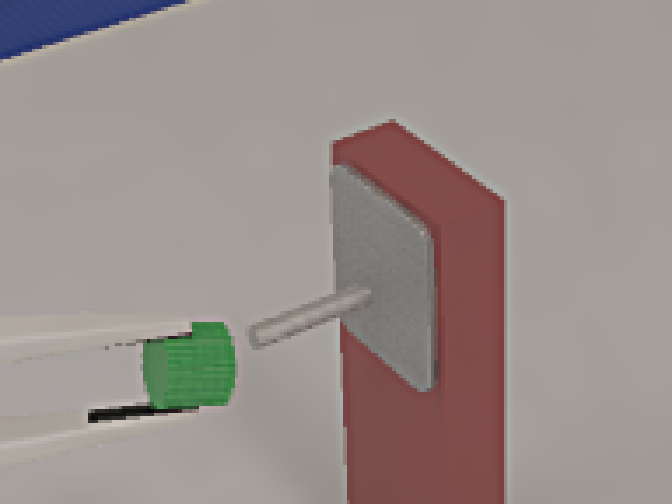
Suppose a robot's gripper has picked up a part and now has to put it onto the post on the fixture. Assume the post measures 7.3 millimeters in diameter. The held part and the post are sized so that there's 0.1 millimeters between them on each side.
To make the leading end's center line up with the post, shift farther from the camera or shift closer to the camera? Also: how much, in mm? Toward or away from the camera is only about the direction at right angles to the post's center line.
Can't tell exactly from this view: probably between 1 mm closer and 10 mm farther. A closer look or another angle would help.
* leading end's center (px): (221, 363)
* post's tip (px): (252, 338)
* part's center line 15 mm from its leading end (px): (173, 365)
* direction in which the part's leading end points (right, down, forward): [0.96, -0.04, 0.27]
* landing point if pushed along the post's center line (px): (258, 348)
